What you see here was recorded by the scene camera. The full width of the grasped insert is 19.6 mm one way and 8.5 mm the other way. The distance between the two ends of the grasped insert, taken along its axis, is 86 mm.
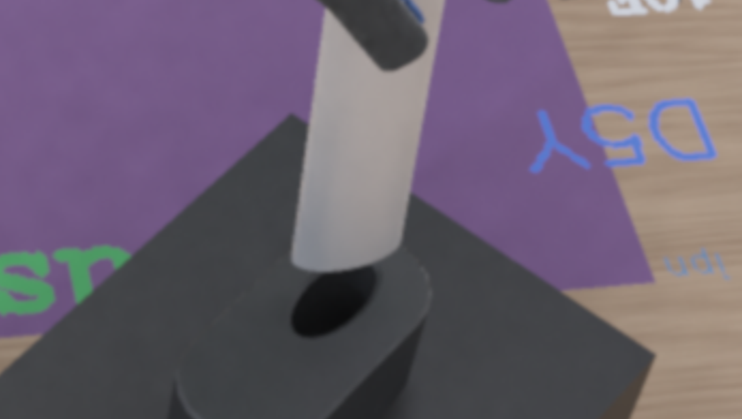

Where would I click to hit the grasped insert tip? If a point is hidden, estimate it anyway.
[346, 248]

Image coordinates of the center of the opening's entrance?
[334, 295]

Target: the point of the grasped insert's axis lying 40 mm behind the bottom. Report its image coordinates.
[372, 84]

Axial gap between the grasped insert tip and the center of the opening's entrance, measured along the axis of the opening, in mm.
9.5 mm

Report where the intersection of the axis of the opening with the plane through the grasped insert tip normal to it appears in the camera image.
[343, 261]

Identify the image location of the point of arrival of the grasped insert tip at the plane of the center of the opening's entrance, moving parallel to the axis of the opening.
[337, 283]

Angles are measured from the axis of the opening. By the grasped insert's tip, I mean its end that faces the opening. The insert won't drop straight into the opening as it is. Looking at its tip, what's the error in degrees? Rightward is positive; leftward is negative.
+3°

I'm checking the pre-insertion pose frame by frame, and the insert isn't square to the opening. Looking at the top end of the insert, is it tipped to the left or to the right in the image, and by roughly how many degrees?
To the left, about 3°

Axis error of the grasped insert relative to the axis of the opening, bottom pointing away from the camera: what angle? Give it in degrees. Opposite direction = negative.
-1

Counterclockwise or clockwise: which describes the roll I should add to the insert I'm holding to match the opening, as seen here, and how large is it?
Counterclockwise, 32°.

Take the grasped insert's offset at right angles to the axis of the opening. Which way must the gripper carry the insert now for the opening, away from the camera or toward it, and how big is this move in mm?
Toward the camera, 2.8 mm.

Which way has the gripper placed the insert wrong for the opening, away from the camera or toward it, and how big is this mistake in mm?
Away from the camera, 2.8 mm.

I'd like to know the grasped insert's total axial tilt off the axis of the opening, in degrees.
4°
